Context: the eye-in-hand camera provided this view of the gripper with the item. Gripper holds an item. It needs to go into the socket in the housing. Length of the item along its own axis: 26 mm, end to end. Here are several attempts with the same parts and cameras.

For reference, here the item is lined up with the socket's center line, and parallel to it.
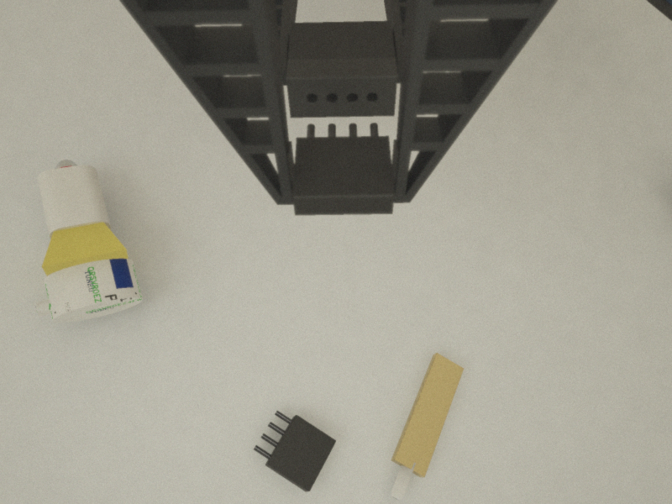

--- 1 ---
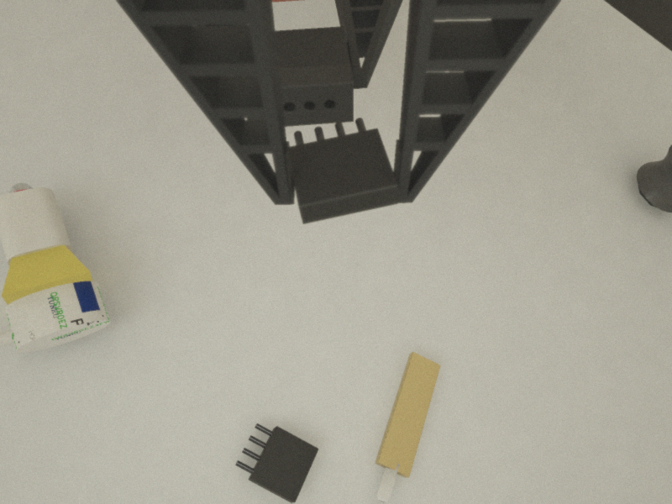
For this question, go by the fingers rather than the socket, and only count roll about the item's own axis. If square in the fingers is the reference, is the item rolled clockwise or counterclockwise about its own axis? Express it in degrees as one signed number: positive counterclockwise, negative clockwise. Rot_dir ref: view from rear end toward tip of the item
+5

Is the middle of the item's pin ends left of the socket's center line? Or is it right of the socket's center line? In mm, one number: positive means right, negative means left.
+6.6

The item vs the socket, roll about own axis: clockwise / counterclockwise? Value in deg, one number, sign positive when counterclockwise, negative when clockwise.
+5
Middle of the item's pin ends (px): (328, 127)
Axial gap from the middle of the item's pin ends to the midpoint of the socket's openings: 9.2 mm

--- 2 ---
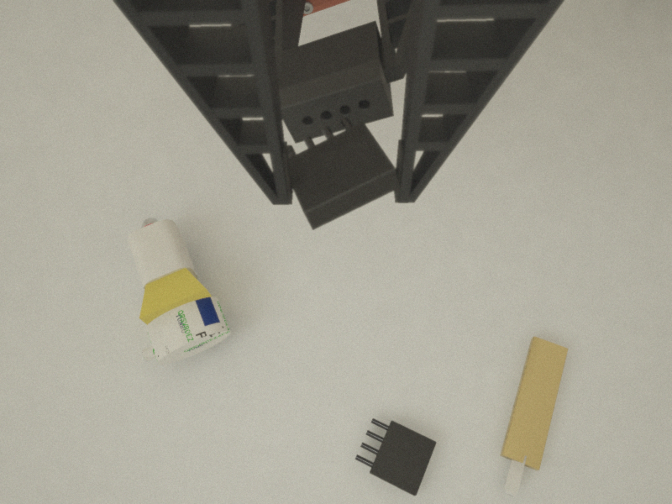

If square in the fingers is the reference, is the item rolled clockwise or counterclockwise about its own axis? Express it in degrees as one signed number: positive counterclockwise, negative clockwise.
+17

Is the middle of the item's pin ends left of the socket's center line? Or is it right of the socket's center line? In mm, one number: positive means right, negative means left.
-4.7

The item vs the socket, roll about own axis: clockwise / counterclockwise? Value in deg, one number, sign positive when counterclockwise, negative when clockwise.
-2

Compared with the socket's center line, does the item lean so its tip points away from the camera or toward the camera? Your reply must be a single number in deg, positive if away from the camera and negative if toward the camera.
+7
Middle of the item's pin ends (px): (316, 134)
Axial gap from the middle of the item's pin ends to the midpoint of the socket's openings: 8.9 mm

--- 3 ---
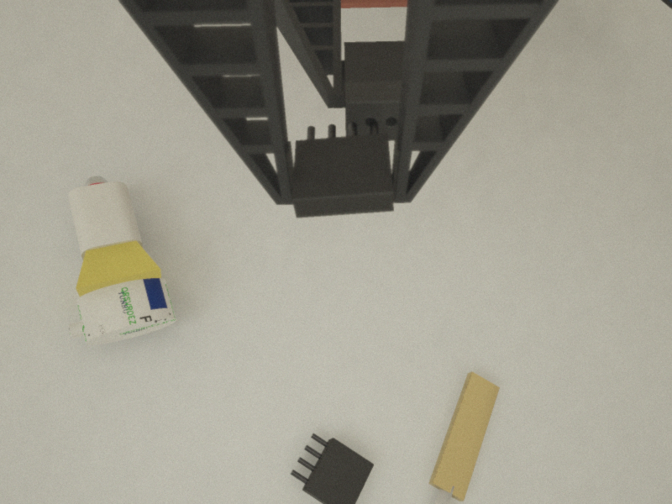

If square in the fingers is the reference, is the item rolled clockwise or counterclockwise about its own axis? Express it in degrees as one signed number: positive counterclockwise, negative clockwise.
+5

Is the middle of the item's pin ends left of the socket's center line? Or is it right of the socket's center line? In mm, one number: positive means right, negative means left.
-14.5

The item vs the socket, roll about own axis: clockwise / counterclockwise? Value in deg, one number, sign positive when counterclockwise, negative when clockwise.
+5

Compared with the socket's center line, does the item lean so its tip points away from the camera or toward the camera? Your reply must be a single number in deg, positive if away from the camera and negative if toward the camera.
0
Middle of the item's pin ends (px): (342, 126)
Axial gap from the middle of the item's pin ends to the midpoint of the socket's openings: 2.1 mm

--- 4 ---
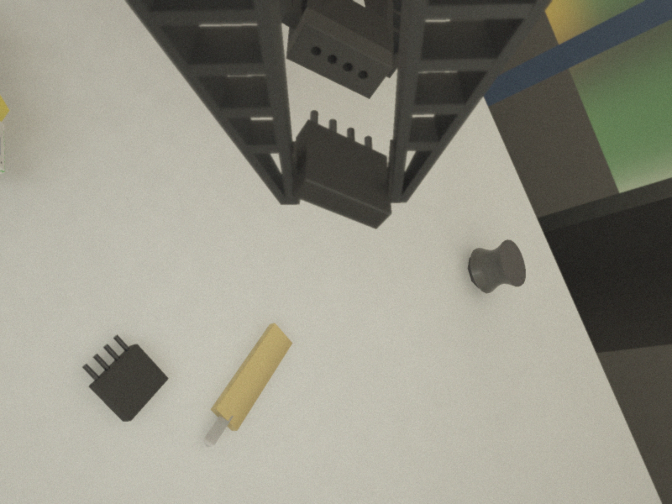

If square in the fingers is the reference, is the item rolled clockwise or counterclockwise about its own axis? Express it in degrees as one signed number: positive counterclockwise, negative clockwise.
-32

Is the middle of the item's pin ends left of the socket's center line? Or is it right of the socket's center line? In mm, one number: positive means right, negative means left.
+0.3

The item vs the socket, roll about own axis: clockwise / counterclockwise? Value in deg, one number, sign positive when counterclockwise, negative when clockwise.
-1

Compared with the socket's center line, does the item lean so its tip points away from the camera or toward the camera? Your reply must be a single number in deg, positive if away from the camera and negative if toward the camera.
0
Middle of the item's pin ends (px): (341, 126)
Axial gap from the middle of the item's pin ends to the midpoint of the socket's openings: 30.0 mm

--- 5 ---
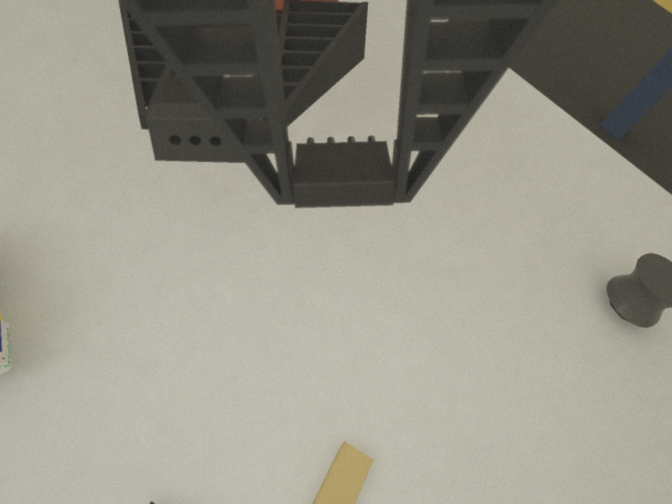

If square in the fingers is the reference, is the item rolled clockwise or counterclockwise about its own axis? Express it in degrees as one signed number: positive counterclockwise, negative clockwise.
0

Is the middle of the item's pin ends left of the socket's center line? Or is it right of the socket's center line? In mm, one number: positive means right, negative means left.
+33.1

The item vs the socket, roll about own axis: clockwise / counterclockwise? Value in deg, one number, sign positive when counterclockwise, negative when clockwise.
+3

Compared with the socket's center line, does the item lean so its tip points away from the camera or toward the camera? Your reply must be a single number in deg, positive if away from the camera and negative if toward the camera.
+2
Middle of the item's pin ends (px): (340, 139)
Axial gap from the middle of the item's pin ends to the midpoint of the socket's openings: 0.3 mm

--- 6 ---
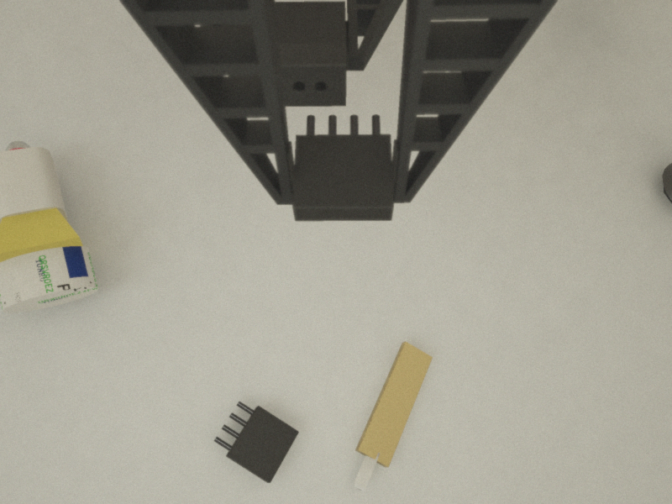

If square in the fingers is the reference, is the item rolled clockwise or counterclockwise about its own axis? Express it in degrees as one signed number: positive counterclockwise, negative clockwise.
0

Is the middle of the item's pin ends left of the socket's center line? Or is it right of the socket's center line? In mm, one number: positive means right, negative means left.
+13.2

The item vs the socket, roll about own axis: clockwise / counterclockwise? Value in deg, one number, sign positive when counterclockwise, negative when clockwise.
+1

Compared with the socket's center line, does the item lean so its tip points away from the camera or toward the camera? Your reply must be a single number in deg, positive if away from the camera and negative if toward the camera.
-9
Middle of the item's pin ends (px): (343, 117)
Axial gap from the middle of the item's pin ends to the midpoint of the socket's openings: 7.2 mm

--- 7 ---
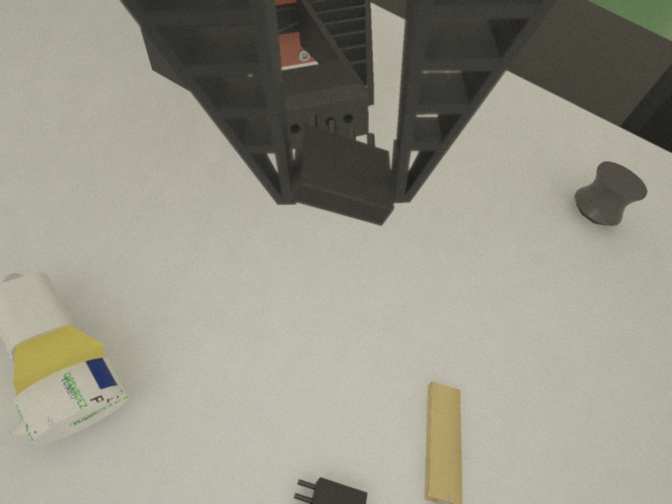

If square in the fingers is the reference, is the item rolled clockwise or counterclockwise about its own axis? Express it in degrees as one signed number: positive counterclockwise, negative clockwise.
-24

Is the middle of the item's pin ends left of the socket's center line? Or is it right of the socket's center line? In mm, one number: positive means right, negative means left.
+0.3

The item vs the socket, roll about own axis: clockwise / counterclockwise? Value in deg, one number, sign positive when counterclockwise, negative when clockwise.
-24

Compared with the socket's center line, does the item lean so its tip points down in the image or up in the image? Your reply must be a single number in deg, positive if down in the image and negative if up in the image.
-12
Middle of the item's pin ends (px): (342, 126)
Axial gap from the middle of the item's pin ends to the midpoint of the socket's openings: 17.3 mm
